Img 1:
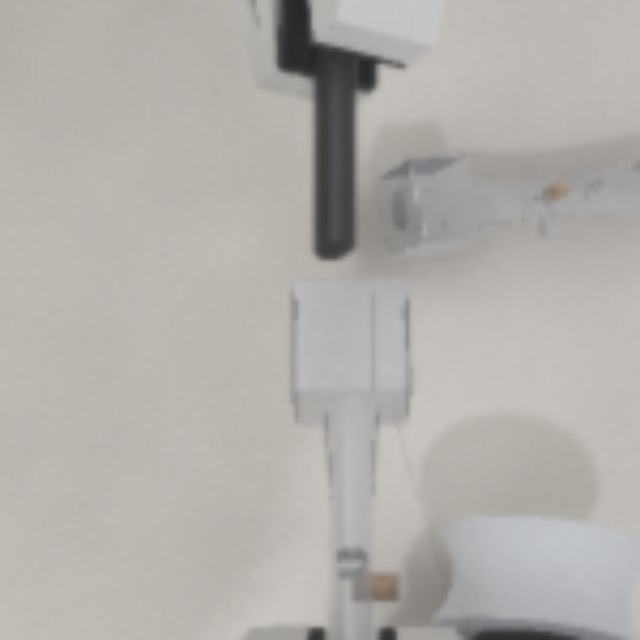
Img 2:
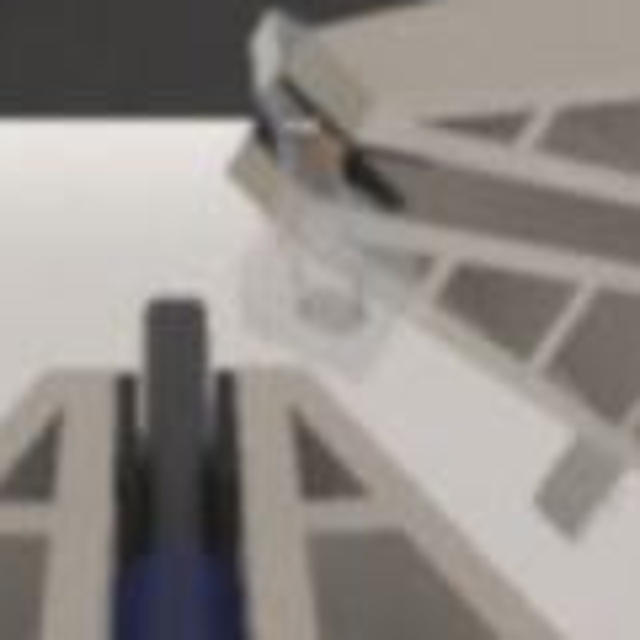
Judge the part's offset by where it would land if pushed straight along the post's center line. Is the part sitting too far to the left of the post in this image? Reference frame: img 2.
No
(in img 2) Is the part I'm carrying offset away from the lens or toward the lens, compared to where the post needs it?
It's offset away from the lens.
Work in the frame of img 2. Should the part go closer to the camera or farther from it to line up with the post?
Closer
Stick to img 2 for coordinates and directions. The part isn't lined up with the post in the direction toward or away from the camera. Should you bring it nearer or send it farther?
Nearer
